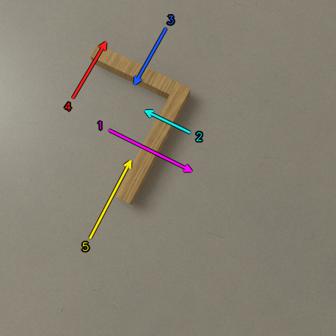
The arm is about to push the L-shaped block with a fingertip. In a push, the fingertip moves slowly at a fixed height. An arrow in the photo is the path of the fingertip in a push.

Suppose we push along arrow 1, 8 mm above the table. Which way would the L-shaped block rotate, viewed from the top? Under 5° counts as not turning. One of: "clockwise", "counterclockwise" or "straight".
counterclockwise
